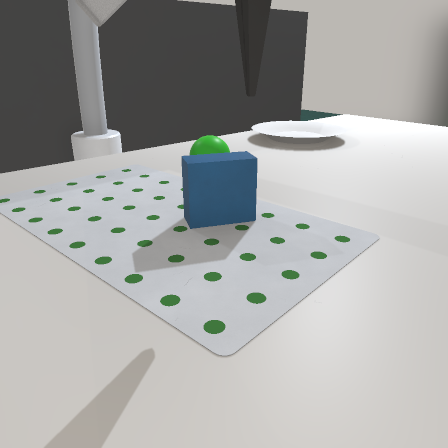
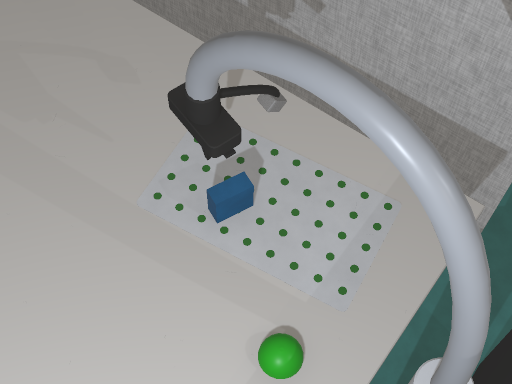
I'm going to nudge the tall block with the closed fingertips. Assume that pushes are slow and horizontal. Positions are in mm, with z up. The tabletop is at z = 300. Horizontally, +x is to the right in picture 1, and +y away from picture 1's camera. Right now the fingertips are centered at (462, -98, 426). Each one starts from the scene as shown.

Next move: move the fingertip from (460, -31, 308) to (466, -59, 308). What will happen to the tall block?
It slides, and turns clockwise by about 25° (seen from above).

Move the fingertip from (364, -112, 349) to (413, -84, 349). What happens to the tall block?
It slides along with almost no turn.

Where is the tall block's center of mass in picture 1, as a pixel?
(219, 189)

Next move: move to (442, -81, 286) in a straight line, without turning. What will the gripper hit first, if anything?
The tall block

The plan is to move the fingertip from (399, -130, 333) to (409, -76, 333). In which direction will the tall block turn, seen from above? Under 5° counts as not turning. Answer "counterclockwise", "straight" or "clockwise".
clockwise
